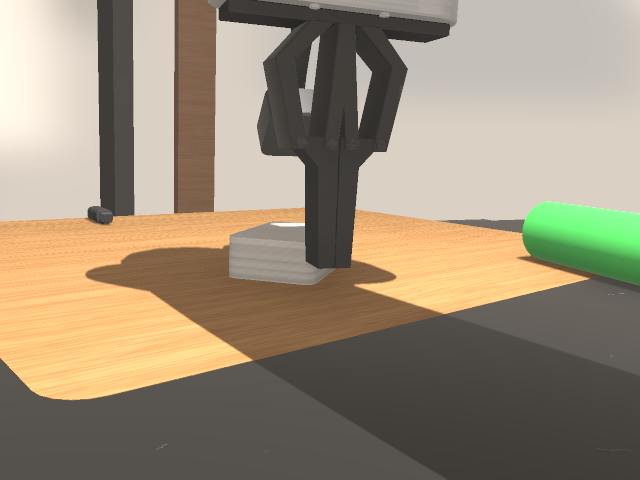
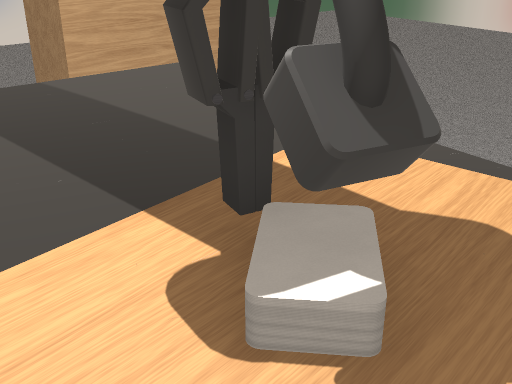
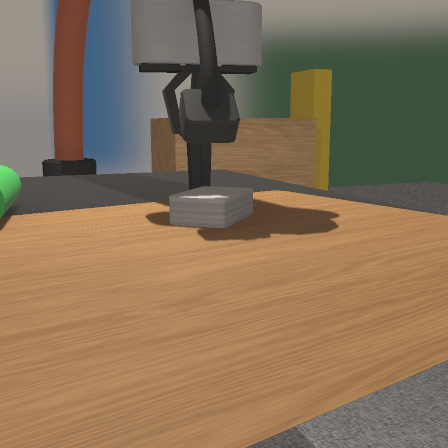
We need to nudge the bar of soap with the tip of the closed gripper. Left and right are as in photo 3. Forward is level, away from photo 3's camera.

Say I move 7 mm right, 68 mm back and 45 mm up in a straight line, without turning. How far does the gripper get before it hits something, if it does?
About 12 mm
